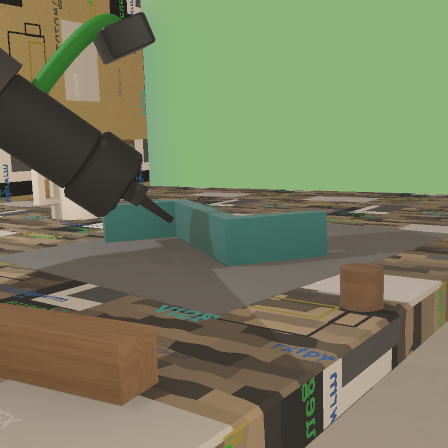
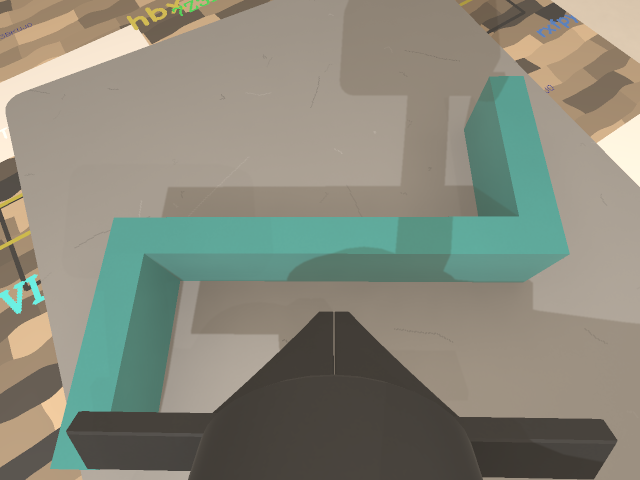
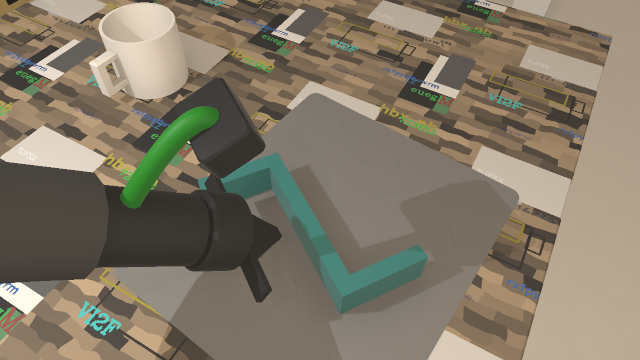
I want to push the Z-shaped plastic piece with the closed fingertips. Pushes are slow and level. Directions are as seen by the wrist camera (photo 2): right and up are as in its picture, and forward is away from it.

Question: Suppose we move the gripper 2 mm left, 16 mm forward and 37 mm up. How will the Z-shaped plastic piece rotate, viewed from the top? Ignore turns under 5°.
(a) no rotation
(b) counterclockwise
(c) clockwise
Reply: a

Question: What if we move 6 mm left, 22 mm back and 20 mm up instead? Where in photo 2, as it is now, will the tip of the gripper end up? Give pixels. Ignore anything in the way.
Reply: (315, 262)

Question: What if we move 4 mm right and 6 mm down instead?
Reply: (345, 334)

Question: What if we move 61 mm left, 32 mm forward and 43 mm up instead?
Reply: (190, 201)

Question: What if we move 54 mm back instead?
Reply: (344, 372)
